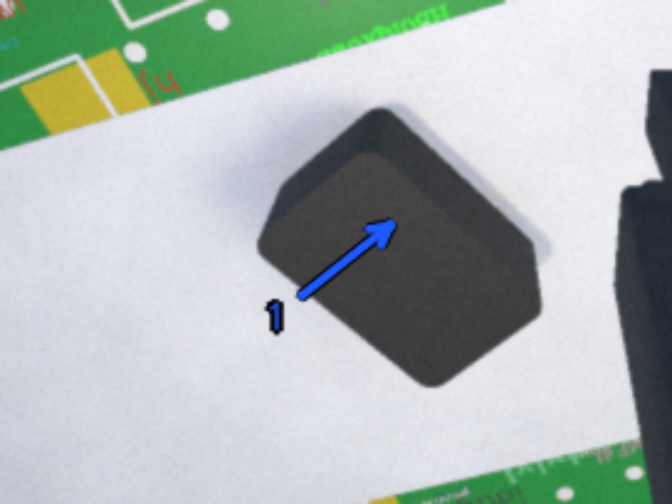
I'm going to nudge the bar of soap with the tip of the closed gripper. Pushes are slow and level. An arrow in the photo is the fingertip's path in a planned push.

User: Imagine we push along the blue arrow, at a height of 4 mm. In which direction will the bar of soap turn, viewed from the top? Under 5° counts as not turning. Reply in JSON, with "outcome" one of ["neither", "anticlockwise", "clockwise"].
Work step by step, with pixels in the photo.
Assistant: The push goes from (301, 295) to (390, 224).
In the photo, it goes mostly right.
The center of mass is at (405, 248). Projected to the push's height, it's at (407, 230).
The push's line passes above the center of mass.
Pushing right, above the center of mass, turns it clockwise.
Answer: {"outcome": "clockwise"}
